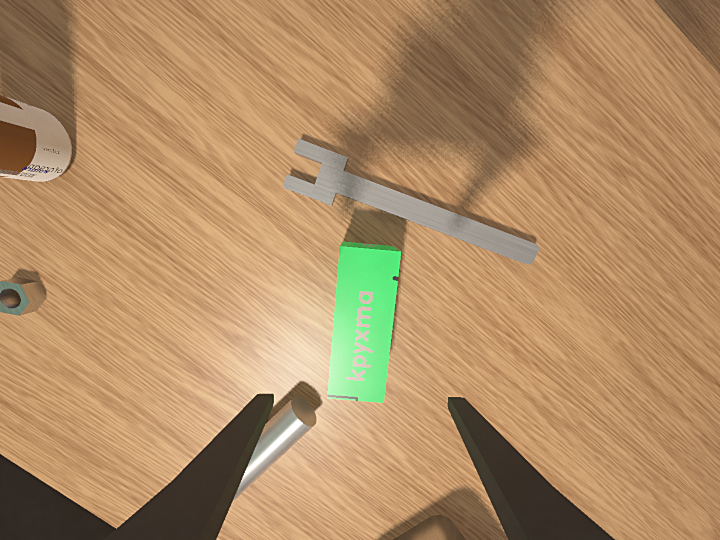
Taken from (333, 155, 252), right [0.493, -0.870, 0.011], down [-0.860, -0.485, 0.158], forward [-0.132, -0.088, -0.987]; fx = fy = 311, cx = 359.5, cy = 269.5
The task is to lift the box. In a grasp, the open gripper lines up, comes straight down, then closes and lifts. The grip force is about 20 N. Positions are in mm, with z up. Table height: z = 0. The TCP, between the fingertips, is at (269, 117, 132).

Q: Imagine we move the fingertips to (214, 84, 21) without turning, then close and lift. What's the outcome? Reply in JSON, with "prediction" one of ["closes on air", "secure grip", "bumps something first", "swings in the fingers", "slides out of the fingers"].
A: {"prediction": "closes on air"}

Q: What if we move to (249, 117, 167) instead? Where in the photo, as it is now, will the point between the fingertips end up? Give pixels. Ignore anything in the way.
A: (331, 514)

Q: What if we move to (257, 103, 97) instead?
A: (371, 392)
